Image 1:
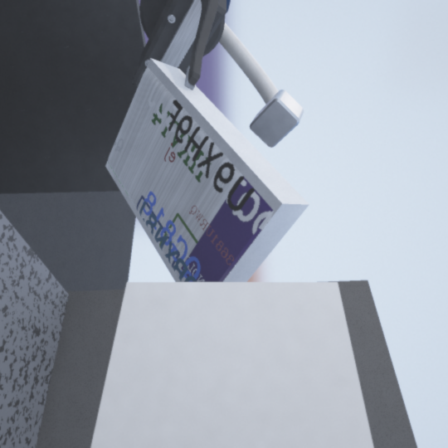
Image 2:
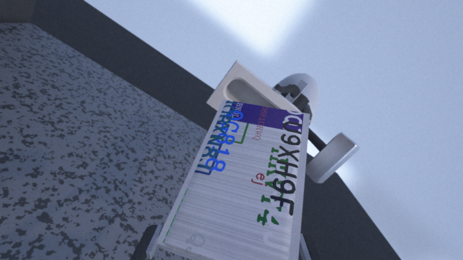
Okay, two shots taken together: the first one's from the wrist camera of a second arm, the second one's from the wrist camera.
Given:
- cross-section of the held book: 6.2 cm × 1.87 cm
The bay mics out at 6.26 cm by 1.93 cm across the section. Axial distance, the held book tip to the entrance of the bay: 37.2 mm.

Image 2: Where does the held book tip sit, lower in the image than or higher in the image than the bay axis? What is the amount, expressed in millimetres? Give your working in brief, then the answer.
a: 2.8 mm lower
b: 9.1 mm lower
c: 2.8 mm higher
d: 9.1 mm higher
Leading end at (262, 114), bay at (256, 106)
Gap along the axis ≈ 37.2 mm
Pushed straight in, it lands at (258, 103)
Its miss has a component of 3.1 px toward the top of the picture
Scale that way ≈ 1.09 px/mm
Offset = 3.1 / 1.09 = 2.8 mm
Final answer: c
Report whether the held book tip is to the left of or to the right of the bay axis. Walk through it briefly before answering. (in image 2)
Leading end at (262, 114), bay at (256, 106)
Gap along the axis ≈ 37.2 mm
Pushed straight in, it lands at (258, 103)
Its miss has a component of 2.1 px right
Scale that way ≈ 1.12 px/mm
Offset = 2.1 / 1.12 = 1.9 mm
Final answer: right
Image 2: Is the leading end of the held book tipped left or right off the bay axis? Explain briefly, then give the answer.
Leading end at (262, 114)
50 mm back along its center line: (246, 174)
If it were straight, that would be at (273, 141)
The difference has a component of 23.4 px left
At about 1.84 px/mm, that's 23.4 / 1.84 = 12.7 mm
Its back end leans asin(12.7 / 50) = 15° that way, so its leading end points right
Final answer: right
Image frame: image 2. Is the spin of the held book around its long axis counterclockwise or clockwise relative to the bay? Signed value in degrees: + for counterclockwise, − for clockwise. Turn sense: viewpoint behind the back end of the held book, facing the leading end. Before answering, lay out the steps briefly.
Across its leading end, its midline runs from (223, 107) to (306, 122)
Matched to the bay, that would run from (228, 90) to (293, 136)
So it's rolled about 35° counterclockwise
Final answer: 35
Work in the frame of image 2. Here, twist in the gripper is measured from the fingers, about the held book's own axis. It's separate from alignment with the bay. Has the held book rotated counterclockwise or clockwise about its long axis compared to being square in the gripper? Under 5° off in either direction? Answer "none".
none
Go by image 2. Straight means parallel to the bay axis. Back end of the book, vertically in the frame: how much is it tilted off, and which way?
29°, down
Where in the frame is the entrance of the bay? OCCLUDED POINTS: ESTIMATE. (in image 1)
(241, 364)
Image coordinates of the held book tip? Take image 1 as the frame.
(248, 265)
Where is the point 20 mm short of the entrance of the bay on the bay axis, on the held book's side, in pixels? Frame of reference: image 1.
(240, 305)
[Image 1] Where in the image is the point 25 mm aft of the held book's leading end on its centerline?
(214, 219)
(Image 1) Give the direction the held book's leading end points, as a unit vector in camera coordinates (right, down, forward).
[0.54, 0.69, -0.48]
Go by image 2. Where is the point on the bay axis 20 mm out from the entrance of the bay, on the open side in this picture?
(258, 112)
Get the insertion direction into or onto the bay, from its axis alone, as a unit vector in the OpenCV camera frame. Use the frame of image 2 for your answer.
[0.03, -0.35, 0.94]
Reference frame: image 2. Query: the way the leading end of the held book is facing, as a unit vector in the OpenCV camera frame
[0.28, -0.74, 0.61]
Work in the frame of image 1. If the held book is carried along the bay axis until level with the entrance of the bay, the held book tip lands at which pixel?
(252, 364)
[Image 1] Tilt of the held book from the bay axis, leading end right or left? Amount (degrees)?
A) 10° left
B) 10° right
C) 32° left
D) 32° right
D
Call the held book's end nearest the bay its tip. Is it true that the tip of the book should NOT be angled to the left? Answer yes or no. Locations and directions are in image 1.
no
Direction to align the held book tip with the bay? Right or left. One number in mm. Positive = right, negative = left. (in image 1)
-3.4
